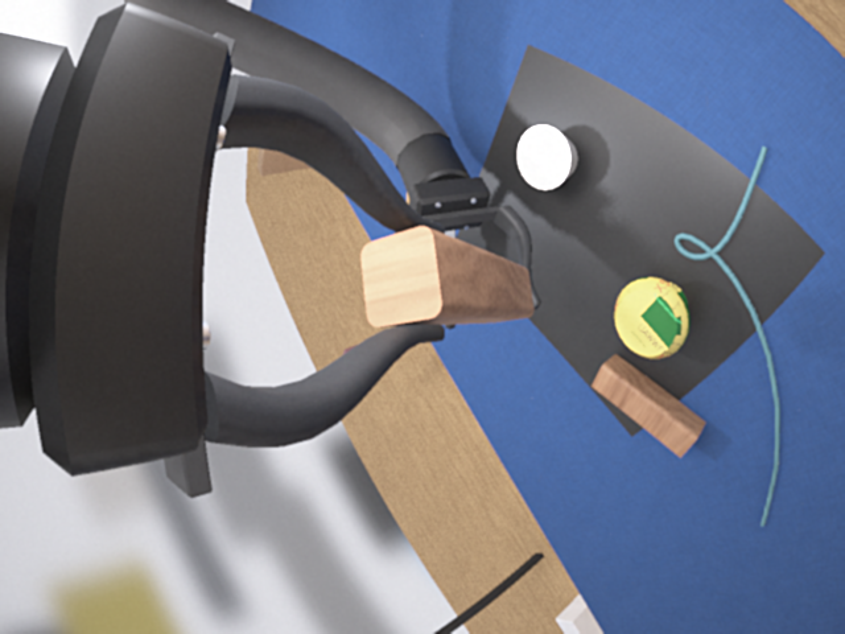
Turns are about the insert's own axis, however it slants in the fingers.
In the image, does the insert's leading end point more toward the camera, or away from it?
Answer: away

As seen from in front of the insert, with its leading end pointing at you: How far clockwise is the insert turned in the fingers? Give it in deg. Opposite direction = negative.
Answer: 8

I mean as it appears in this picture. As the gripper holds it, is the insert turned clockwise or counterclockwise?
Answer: counterclockwise
